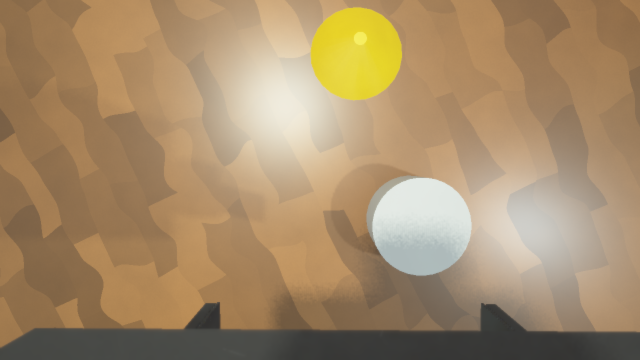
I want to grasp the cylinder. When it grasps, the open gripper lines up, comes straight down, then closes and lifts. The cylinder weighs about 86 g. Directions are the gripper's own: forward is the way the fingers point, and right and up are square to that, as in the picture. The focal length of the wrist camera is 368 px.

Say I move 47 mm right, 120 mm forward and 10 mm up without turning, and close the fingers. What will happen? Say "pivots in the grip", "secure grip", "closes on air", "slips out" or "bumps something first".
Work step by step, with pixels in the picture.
Open fingertips: [339, 231] and [477, 232]
Their height above the table: 7 mm
Way in: clear.
The fingers overlap it by 27 mm from their tips.
Width at the pads: 59 mm
Once gripped, the pads press on it head-on.
Weight: about 86 g
Center of mass: [415, 222], 8 mm horizontally from the middle of where it's gripped
The pads can hold that.
Answer: secure grip

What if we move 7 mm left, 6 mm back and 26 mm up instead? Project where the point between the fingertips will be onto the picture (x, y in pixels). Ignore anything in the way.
[331, 255]

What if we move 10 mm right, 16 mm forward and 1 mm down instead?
[371, 307]

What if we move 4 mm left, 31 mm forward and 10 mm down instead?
[336, 315]

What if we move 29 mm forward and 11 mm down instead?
[345, 319]

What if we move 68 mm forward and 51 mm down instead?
[341, 359]

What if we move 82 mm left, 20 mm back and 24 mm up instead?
[89, 271]
